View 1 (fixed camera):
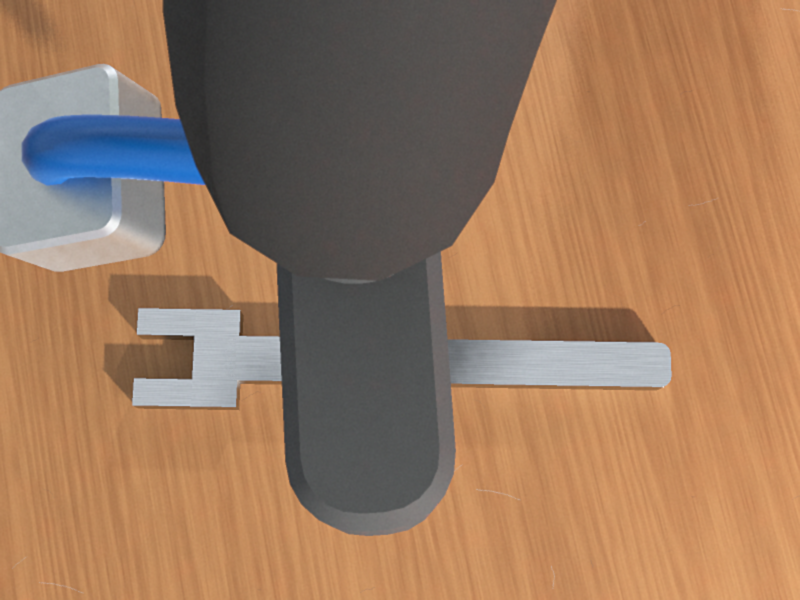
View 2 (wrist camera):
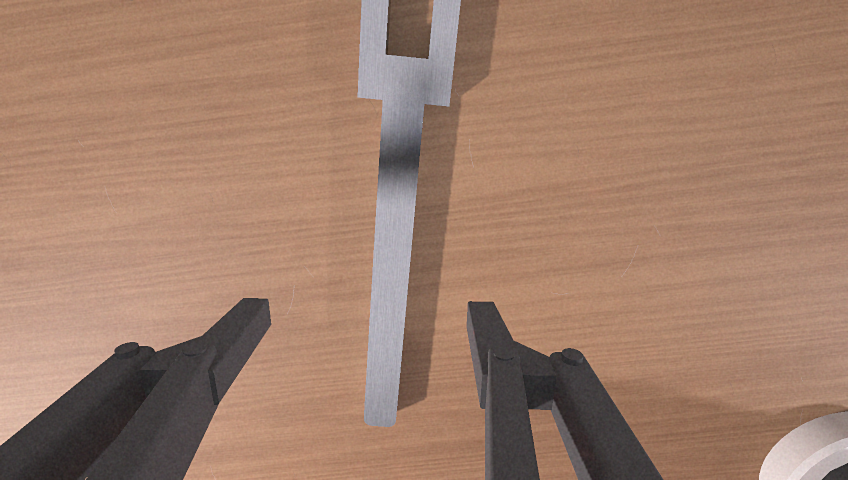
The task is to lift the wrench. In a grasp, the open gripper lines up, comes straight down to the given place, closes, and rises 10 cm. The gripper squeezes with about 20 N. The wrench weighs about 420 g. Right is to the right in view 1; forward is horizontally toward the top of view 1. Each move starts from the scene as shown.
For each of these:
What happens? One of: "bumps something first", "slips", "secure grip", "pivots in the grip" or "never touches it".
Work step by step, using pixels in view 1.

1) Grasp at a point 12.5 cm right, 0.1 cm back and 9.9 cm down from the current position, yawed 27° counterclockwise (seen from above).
Open fingertips: [627, 310] and [703, 425]
Their height above the table: 0.4 cm
Way in: clear.
The fingers overlap it by 0.7 cm from their tips.
They meet a corner or a slope.
That's too steep for friction to hold.
Answer: slips

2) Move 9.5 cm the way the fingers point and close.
Open fingertips: [369, 298] and [377, 432]
Their height above the table: 0.8 cm
Way in: clear.
The fingers overlap it by 0.3 cm from their tips.
Width at the pads: 1.9 cm
Once gripped, the pads press on it about 5° from head-on.
Weight: about 420 g
Center of mass: [378, 362], 0.2 cm horizontally from the middle of where it's gripped
The pads can hold that.
Answer: secure grip

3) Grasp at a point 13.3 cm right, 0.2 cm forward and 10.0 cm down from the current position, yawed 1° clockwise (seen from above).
Open fingertips: [676, 296] and [690, 428]
Their height above the table: 0.2 cm
Way in: clear.
Between the pads: nothing. They close 0.3 cm to the side of it.
Answer: never touches it

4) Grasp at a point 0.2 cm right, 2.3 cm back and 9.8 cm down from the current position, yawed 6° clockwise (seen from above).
Open fingertips: [374, 489] and [380, 352]
Their height above the table: 0.4 cm
Way in: a finger hits the wrench at [369, 348].
Answer: bumps something first

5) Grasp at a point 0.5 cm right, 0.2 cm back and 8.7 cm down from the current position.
Open fingertips: [381, 298] and [390, 435]
Their height above the table: 1.5 cm
Way in: clear.
Between the pads: nothing. They close 0.4 cm short of it.
Answer: never touches it

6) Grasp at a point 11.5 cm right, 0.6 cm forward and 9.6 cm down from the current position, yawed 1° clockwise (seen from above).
Open fingertips: [636, 285] and [649, 418]
Their height above the table: 0.7 cm
Way in: clear.
The fingers overlap it by 0.4 cm from their tips.
Width at the pads: 1.8 cm
Once gripped, the pads press on it head-on.
Weight: about 420 g
Center of mass: [378, 362], 11.4 cm horizontally from the middle of where it's gripped
That's more twist than the pads can resist.
Answer: pivots in the grip

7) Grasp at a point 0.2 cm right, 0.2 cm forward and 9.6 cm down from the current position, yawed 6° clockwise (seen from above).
Open fingertips: [375, 428] and [380, 294]
Their height above the table: 0.7 cm
Way in: clear.
The fingers overlap it by 0.5 cm from their tips.
Width at the pads: 1.8 cm
Once gripped, the pads press on it head-on.
Weight: about 420 g
Center of mass: [378, 362], 0.1 cm horizontally from the middle of where it's gripped
The pads can hold that.
Answer: secure grip

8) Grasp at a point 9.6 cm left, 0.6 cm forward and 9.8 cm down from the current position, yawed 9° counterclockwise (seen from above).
Open fingertips: [137, 287] and [161, 417]
Their height above the table: 0.4 cm
Way in: clear.
The fingers overlap it by 0.7 cm from their tips.
Width at the pads: 4.3 cm
Once gripped, the pads press on it about 5° from head-on.
Weight: about 420 g
Center of mass: [378, 362], 9.8 cm horizontally from the middle of where it's gripped
That's more twist than the pads can resist.
Answer: pivots in the grip
